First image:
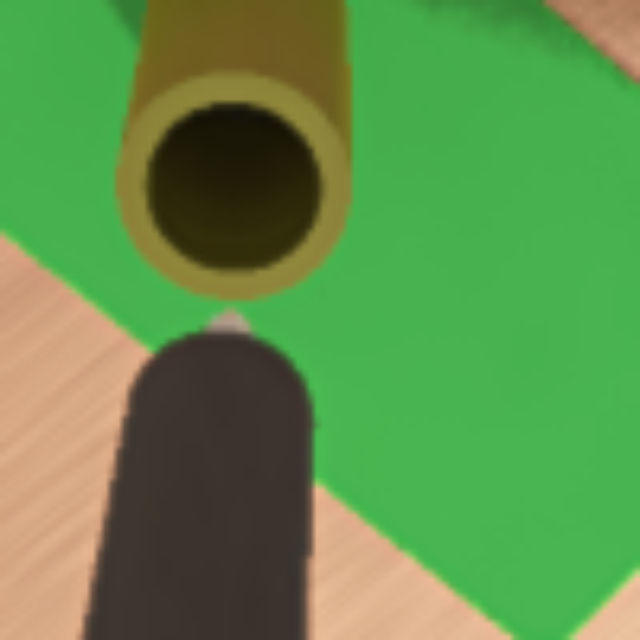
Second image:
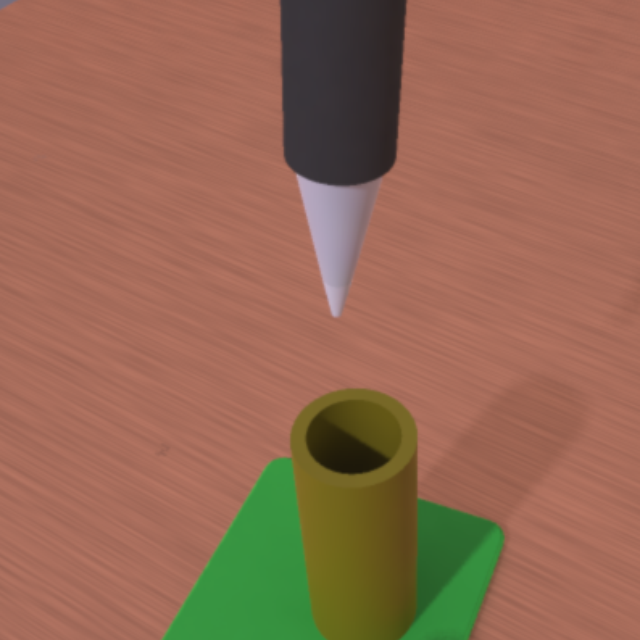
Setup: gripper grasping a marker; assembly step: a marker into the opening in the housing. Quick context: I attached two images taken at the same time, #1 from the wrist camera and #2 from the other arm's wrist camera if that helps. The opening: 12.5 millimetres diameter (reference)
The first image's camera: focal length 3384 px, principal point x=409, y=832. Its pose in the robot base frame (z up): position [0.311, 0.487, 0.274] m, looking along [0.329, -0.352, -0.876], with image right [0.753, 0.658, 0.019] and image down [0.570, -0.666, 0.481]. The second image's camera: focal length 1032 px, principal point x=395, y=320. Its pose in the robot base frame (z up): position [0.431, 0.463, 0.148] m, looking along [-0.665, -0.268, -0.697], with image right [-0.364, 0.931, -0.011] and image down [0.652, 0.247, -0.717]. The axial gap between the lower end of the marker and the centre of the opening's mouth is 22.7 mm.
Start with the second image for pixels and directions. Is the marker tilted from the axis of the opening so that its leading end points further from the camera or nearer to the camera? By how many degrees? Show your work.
If it were straight, the marker would be seen about 46° from end-on
It's seen about 47° from end-on
Its back end leans 47 - 46 = 1° further from the camera, so its leading end points nearer to the camera
So: nearer, 1 degree
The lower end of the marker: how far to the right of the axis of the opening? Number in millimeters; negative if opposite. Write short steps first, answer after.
Leading end at x=336, y=313, opening at x=353, y=435
Gap along the axis ≈ 22.7 mm
Pushed straight in, it lands at x=345, y=440
Its miss has a component of 8.4 px to the left
Scale that way ≈ 7.74 px/mm
Offset = 8.4 / 7.74 = 1.1 mm
So: -1.1
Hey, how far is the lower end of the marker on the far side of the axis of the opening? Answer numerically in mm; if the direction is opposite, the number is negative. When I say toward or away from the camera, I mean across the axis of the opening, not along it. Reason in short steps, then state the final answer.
The second image: leading end at x=336, y=313, opening at x=353, y=435
The first image: leading end at x=230, y=317, opening at x=233, y=188
Let g be the gap along the axis, d the offset away from the second image's camera, and s the offset to the right in the second image
s ≈ -1.1 mm
In the second image it looks 13.9 mm out along the axis: 0.64 g + 0.77 d = 13.9
In the first image it looks 0.5 mm across the axis (right is positive): -0.99 d + 0.15 s = 0.5
Solving: g = 22.5 mm, d = -0.7 mm
So: -0.7
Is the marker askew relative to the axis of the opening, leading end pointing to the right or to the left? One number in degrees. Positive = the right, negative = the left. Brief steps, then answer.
Leading end at x=336, y=313
30 mm back along its center line: x=341, y=78
If it were straight, that would be at x=320, y=82
The difference has a component of 21.5 px to the right
At about 10.68 px/mm, that's 21.5 / 10.68 = 2.0 mm
Its back end leans asin(2.0 / 30) = 4° that way, so its leading end points to the left
So: -4
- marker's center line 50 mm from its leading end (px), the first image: x=201, y=592
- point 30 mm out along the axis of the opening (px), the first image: x=220, y=339
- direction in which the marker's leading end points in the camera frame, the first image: [-0.02, -0.42, 0.91]
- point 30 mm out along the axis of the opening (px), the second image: x=343, y=260
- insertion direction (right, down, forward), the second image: [0.01, 0.72, 0.70]
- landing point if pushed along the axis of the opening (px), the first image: x=239, y=205
